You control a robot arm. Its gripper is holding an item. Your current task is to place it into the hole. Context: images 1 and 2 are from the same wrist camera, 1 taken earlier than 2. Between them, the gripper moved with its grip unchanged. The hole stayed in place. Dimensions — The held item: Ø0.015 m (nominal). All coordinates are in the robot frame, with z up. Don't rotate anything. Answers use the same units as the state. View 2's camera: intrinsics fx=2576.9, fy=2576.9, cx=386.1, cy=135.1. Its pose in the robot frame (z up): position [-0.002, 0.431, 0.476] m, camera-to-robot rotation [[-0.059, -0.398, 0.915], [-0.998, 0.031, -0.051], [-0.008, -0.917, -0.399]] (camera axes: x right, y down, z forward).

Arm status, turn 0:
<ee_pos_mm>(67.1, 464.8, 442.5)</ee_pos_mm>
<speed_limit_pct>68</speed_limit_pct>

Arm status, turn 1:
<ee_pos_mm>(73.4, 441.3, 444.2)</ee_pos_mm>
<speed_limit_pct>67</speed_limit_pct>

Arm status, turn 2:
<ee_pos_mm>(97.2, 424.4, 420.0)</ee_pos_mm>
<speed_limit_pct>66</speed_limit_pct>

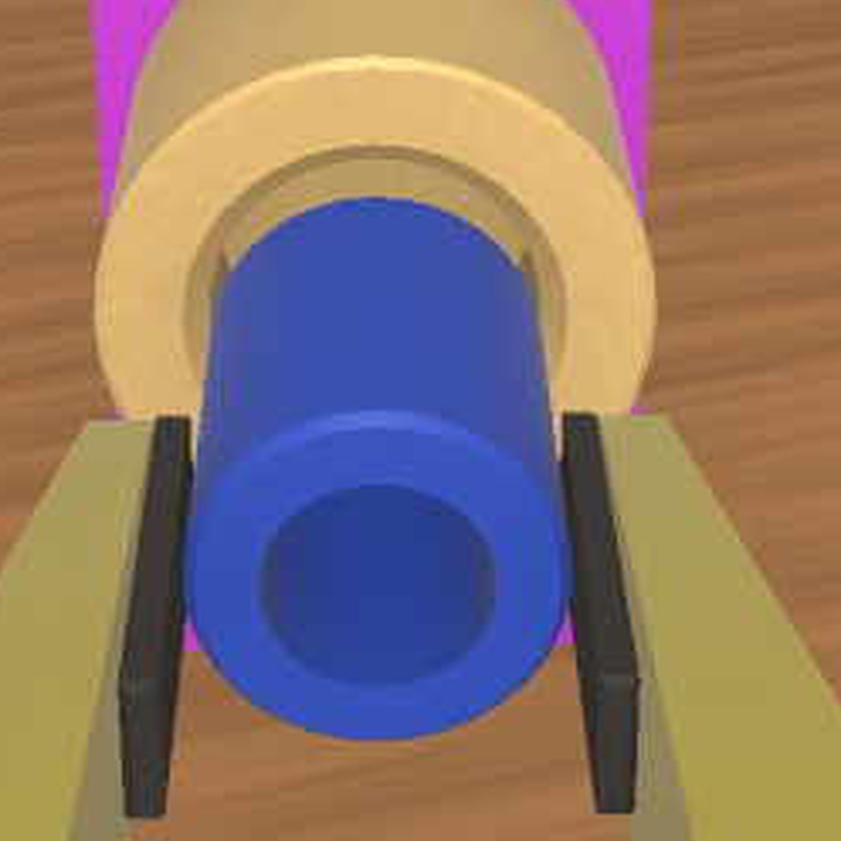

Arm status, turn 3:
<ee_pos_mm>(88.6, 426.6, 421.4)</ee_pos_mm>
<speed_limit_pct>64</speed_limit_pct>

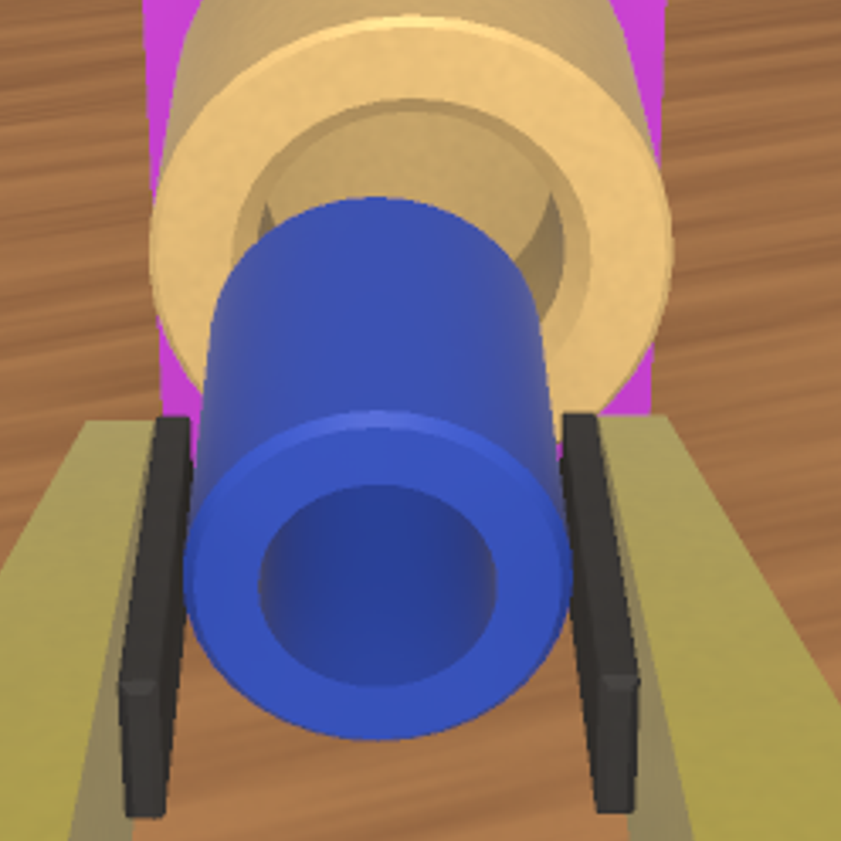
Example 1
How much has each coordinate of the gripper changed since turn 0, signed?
(21.5, -38.2, -21.1)

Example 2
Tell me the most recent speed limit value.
64%

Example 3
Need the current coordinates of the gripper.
(88.6, 426.6, 421.4)
